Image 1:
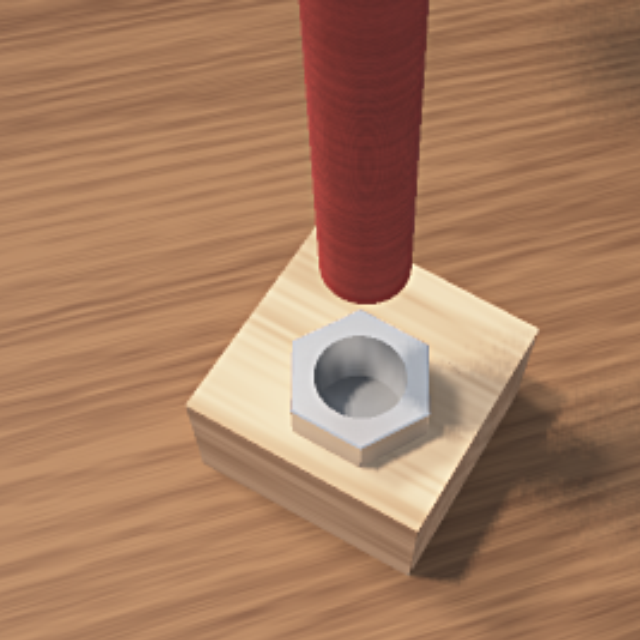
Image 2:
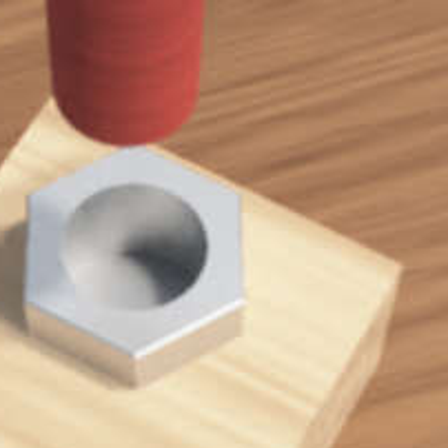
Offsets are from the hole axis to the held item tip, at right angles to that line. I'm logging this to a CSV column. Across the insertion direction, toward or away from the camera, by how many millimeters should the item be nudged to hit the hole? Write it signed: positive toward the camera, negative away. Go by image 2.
-1.8
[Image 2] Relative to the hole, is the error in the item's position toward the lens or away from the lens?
Toward the lens
